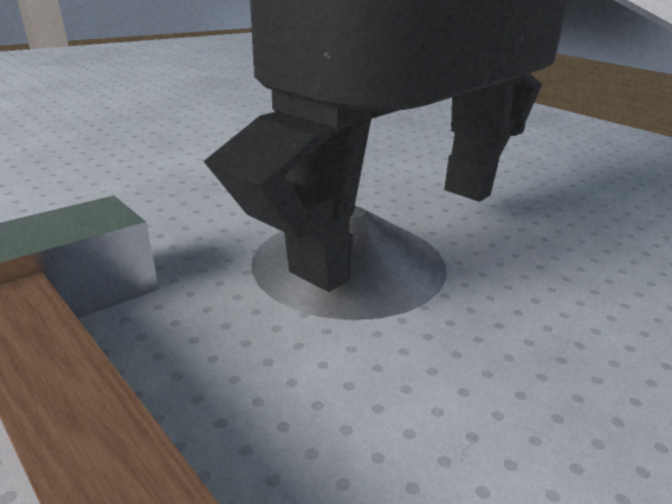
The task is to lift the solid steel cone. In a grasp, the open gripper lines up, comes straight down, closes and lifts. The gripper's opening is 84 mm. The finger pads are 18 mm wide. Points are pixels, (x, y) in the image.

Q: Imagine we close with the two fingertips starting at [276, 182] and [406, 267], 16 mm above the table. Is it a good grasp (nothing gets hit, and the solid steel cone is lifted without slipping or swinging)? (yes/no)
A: no
